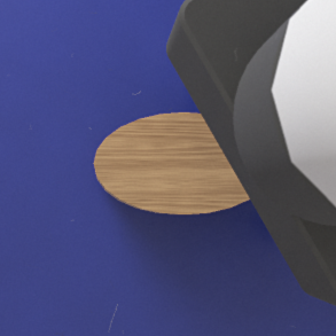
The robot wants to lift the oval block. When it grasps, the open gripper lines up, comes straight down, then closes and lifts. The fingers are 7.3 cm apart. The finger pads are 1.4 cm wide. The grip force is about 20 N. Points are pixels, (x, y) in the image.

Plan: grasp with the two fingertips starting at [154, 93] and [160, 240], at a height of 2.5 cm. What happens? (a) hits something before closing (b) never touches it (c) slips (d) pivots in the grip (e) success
e
